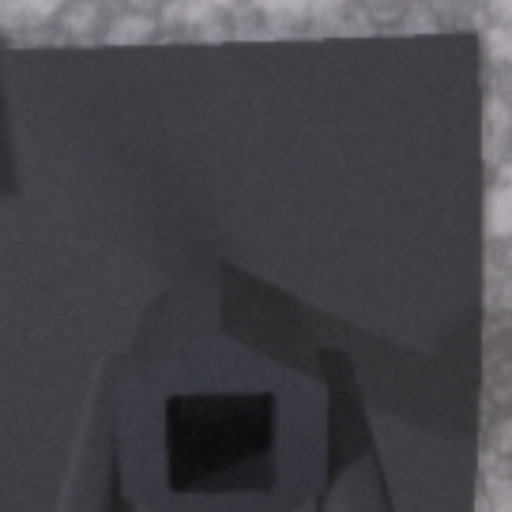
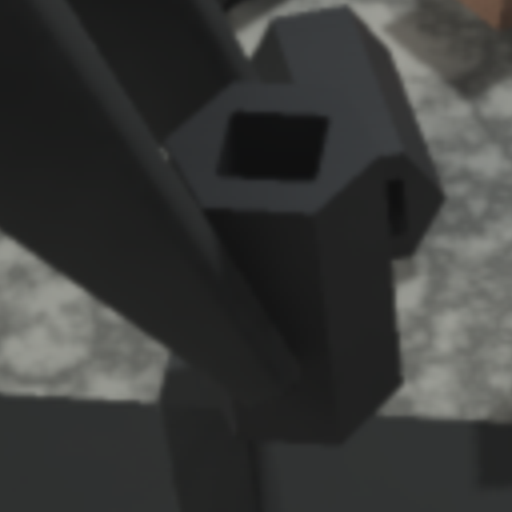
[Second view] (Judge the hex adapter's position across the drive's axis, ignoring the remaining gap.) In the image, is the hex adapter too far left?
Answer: No
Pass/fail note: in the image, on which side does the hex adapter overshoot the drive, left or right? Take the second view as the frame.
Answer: Right
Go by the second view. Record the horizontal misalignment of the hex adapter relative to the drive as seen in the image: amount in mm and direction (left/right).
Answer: 13 mm right
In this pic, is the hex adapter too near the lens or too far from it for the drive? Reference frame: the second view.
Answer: Too near
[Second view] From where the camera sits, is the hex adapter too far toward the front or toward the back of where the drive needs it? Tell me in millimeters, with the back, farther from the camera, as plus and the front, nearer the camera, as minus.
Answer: -4 mm
